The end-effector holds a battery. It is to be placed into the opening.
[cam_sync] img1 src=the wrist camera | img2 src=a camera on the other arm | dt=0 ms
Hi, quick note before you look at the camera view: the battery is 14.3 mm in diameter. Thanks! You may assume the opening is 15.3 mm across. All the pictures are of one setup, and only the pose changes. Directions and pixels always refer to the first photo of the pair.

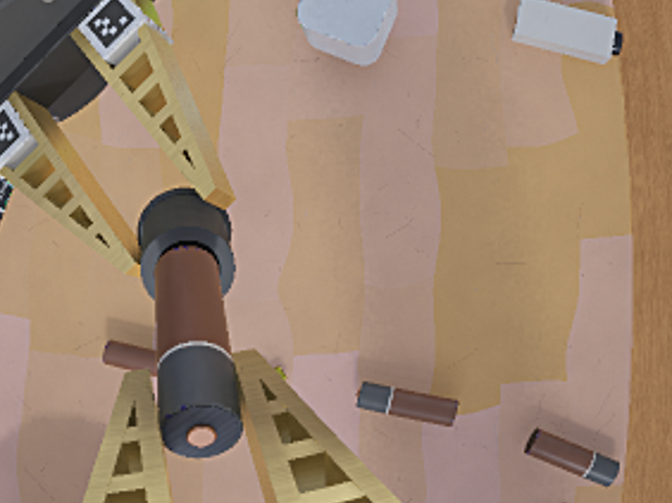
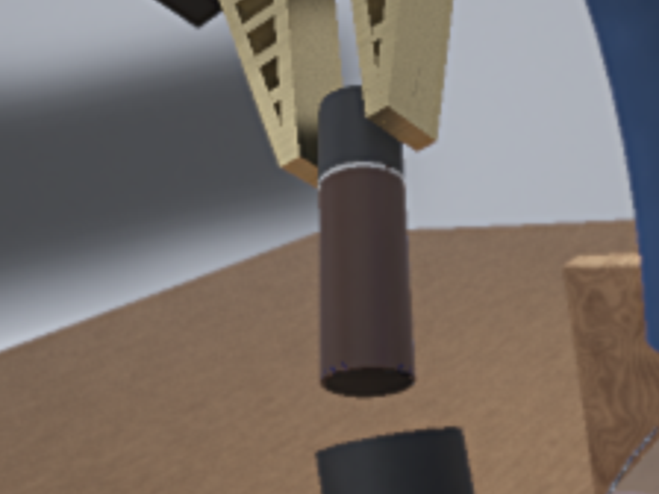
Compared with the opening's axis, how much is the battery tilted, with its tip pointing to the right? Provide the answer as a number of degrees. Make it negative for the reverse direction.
0

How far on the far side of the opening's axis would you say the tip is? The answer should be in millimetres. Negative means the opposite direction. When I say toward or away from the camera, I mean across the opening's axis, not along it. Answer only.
-3.2

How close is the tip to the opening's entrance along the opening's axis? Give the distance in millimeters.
8.8 mm

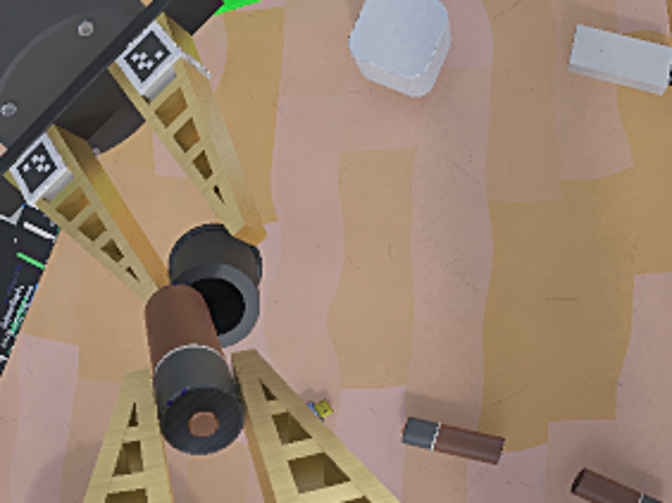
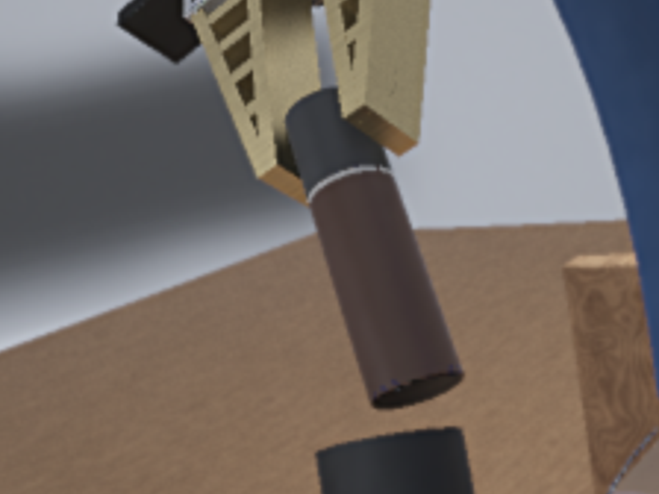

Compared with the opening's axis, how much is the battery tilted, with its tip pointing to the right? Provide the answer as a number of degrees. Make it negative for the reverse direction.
-9

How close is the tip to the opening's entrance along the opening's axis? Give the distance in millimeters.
5.7 mm

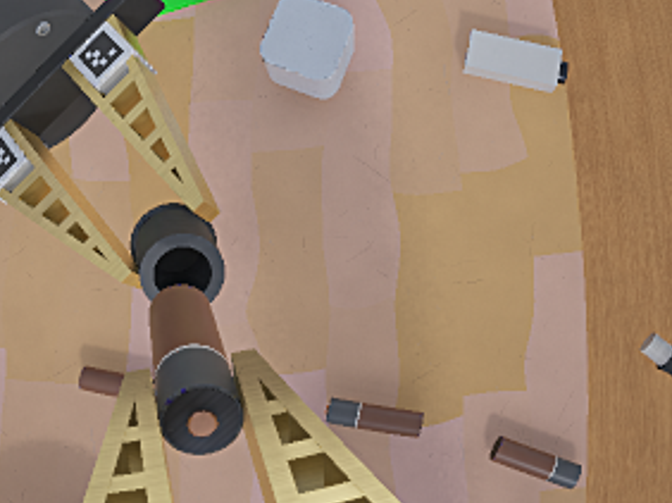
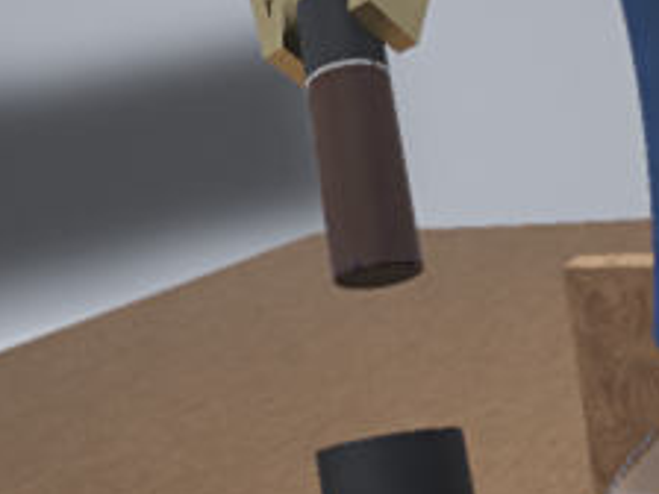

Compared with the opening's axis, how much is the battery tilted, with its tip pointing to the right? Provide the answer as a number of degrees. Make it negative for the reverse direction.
1

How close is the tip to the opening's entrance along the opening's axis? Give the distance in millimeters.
25.2 mm
